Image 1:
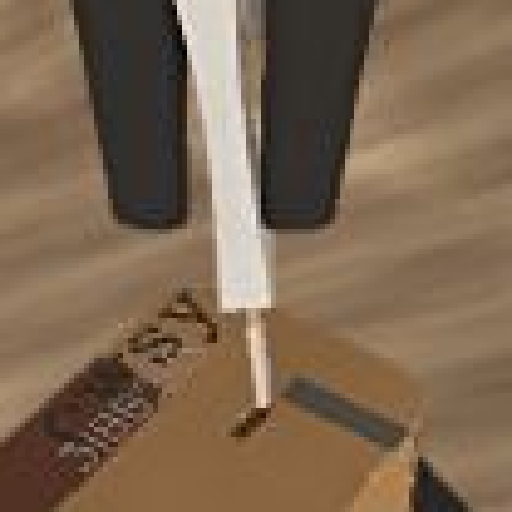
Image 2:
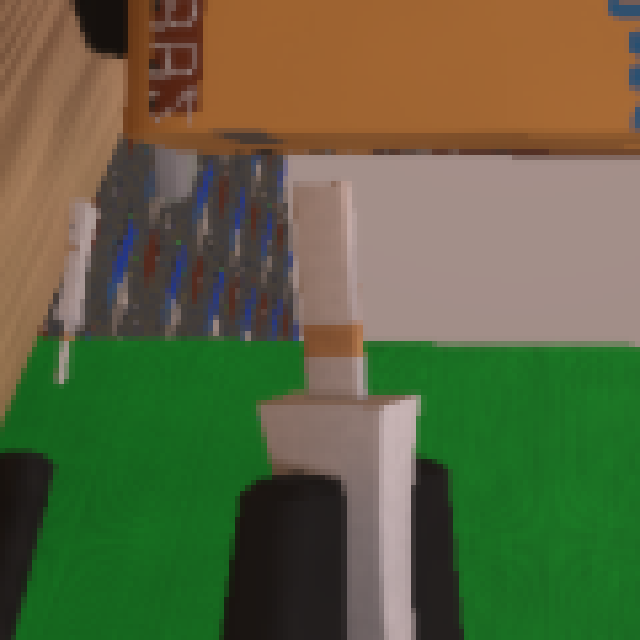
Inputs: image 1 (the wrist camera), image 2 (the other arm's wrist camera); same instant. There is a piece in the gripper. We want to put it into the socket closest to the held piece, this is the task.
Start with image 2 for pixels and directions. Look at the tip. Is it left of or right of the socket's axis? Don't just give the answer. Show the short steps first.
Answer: Tip at (321, 183), socket at (343, 144)
Gap along the axis ≈ 2.5 mm
Pushed straight in, it lands at (322, 144)
Its miss has a component of 21.1 px left
Scale that way ≈ 15.45 px/mm
Offset = 21.1 / 15.45 = 1.4 mm
Answer: Left
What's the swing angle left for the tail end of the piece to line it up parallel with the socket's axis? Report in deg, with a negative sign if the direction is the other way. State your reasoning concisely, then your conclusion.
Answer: Tip at (321, 183)
20 mm back along its center line: (344, 501)
If it were straight, that would be at (313, 507)
The difference has a component of 31.2 px right
At about 16.0 px/mm, that's 31.2 / 16.0 = 2.0 mm
Its tail end leans asin(2.0 / 20) = 6° that way, so its tip points left
Answer: 6
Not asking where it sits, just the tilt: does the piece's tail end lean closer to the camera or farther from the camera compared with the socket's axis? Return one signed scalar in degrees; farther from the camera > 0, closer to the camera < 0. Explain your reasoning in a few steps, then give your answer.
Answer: If it were straight, the piece would be seen about 88° from end-on
It's seen about 92° from end-on
Its tail end leans 92 - 88 = 4° farther from the camera, so its tip points closer to the camera
Answer: 4
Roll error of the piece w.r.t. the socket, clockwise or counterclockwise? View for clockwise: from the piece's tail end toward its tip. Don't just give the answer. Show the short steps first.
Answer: Across its tip, its midline runs from (294, 185) to (348, 181)
Matched to the socket, that would run from (286, 186) to (356, 180)
So it's rolled about 33° counterclockwise
Answer: Counterclockwise
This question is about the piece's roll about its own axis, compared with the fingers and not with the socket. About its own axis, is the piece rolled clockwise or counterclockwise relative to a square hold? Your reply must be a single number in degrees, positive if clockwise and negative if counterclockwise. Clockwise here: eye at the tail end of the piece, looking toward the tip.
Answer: 0
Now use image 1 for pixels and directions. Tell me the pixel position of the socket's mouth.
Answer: (252, 420)
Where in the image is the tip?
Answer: (262, 388)
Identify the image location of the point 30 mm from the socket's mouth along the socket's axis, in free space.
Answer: (256, 114)
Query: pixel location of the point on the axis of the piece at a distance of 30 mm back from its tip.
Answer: (223, 87)
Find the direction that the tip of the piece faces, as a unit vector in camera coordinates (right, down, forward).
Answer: [0.09, 0.82, 0.56]
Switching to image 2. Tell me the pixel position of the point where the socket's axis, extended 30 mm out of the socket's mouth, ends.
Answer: (332, 634)
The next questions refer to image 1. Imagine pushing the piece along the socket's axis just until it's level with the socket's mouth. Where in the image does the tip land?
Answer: (262, 410)
